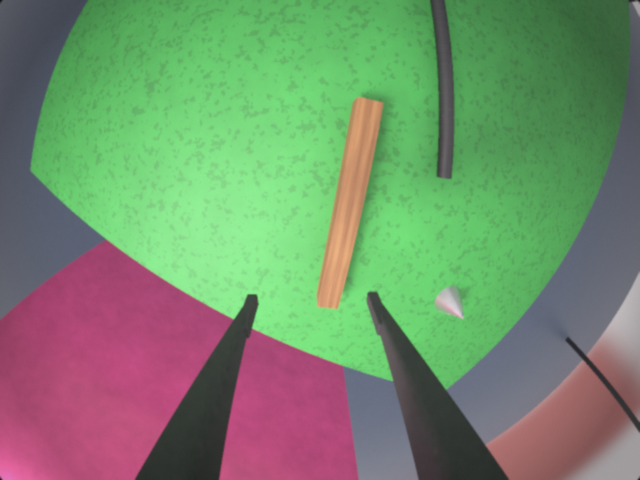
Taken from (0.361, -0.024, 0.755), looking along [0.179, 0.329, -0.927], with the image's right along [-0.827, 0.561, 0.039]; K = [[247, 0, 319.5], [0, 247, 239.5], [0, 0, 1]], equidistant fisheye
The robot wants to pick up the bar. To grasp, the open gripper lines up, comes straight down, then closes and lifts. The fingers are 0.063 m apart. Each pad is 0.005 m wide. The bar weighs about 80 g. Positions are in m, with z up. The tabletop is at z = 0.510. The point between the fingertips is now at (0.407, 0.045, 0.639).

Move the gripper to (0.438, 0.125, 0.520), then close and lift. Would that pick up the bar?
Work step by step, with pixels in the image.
Open fingertips: (302, 298) and (356, 297)
Their height above the table: 0.010 m
Way in: clear.
The fingers overlap it by 0.016 m from their tips.
Width at the pads: 0.023 m
Once gripped, the pads press on it about 5° from head-on.
Weight: about 80 g
Center of mass: (346, 210), 0.106 m horizontally from the middle of where it's gripped
The pads can hold that.
Answer: Yes
